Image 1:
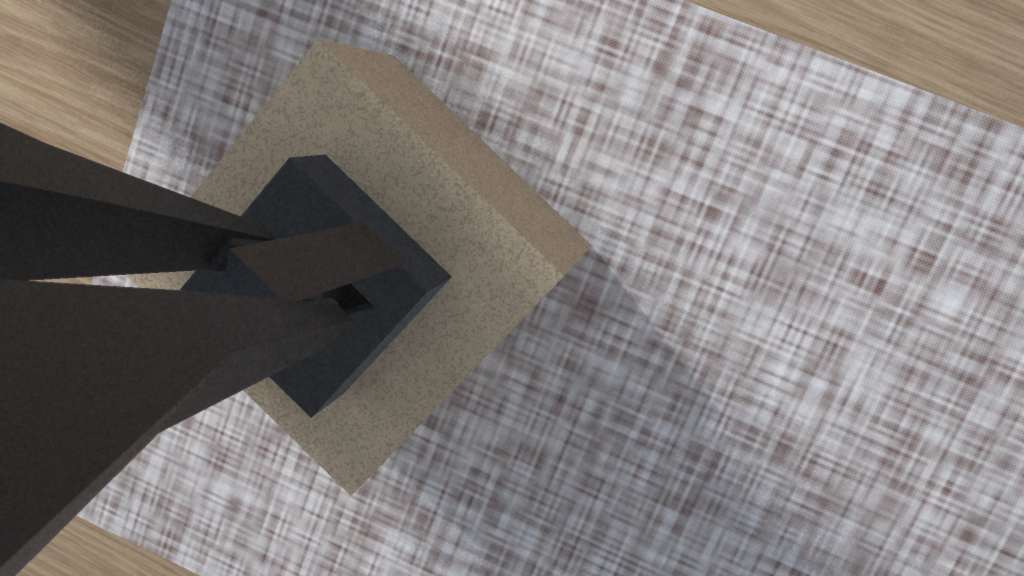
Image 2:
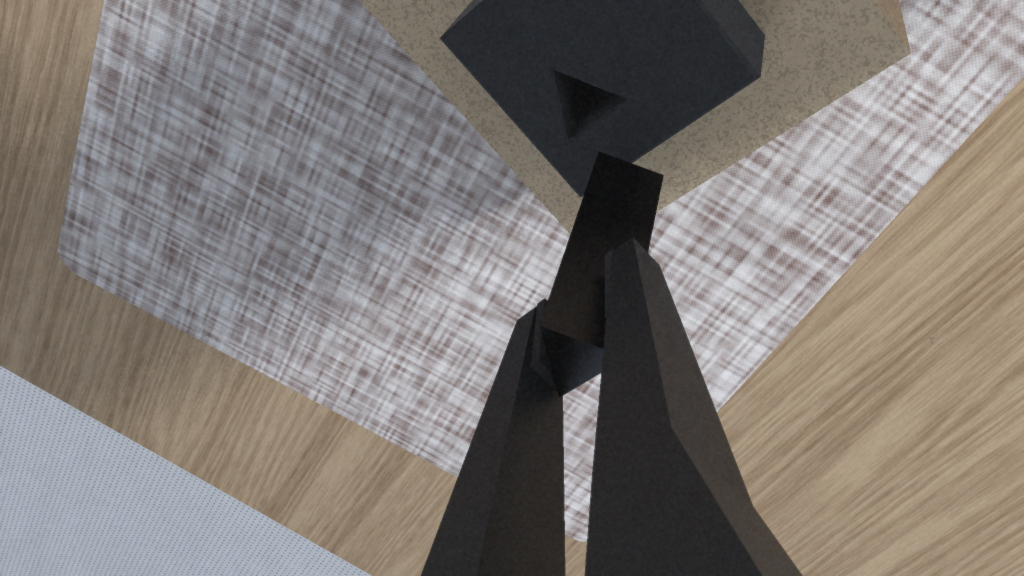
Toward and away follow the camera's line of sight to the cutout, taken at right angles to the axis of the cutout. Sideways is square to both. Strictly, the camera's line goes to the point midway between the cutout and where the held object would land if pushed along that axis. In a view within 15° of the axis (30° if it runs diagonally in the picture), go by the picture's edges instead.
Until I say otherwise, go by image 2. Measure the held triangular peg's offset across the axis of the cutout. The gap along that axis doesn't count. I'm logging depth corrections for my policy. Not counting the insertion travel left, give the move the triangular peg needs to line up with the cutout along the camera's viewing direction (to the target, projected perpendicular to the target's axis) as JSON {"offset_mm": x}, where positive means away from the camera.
{"offset_mm": -9.1}
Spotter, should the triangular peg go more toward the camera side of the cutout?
Yes
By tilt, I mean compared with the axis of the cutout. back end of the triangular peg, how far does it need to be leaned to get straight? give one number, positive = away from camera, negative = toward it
+2°
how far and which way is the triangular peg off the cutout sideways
13.8 mm right
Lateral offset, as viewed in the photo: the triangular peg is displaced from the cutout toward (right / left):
Right
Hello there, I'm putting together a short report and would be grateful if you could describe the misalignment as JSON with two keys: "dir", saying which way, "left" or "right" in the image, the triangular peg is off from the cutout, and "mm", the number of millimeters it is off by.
{"dir": "right", "mm": 13.8}
